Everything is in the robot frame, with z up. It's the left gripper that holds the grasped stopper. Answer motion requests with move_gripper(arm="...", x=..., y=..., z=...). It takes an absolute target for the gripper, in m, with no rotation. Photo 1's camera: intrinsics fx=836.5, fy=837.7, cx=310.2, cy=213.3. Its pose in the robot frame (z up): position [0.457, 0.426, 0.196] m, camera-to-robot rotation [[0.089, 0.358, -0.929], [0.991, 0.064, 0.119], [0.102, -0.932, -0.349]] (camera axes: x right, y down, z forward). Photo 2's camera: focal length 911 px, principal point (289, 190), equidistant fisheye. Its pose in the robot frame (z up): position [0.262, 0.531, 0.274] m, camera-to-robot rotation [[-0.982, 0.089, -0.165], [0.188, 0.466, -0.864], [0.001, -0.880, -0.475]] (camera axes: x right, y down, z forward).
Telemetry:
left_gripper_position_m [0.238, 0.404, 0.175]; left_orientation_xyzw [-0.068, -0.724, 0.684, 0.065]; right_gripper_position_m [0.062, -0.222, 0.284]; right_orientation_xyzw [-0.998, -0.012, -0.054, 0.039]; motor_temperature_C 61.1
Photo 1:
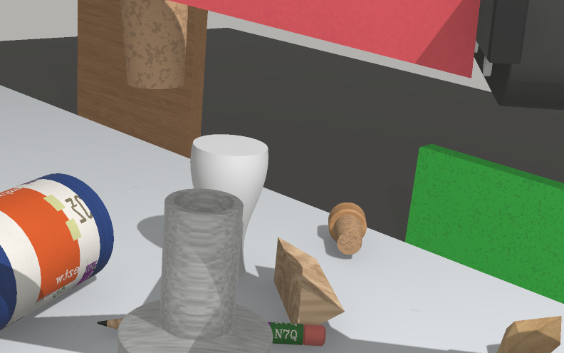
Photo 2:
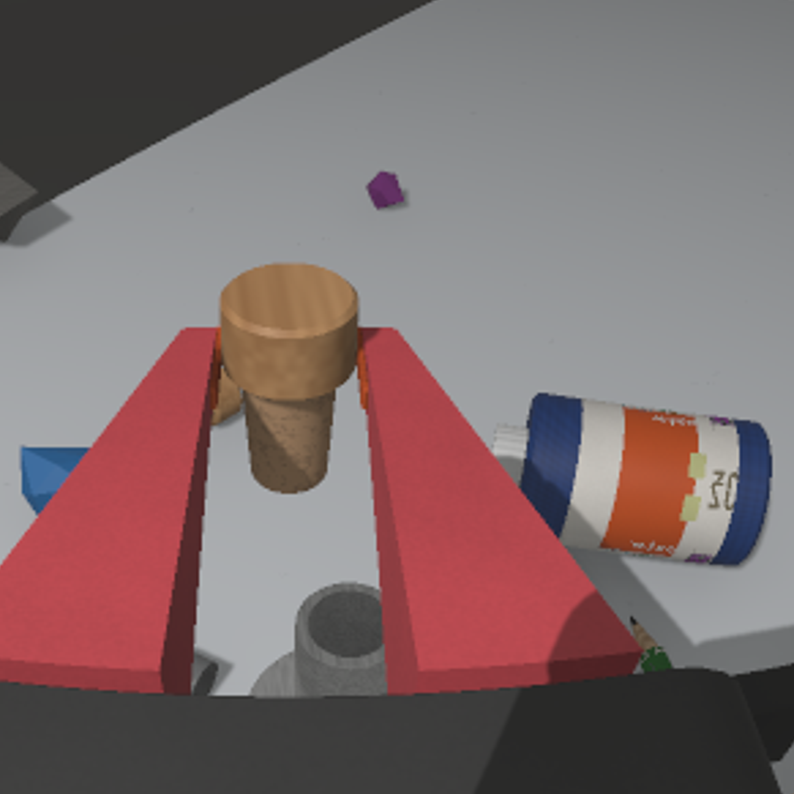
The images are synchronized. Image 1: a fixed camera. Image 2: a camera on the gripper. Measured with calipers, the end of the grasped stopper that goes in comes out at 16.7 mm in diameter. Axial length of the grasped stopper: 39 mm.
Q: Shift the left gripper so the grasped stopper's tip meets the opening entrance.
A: move_gripper(arm="left", x=0.228, y=0.418, z=0.139)

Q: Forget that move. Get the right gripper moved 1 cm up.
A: move_gripper(arm="right", x=0.062, y=-0.222, z=0.294)
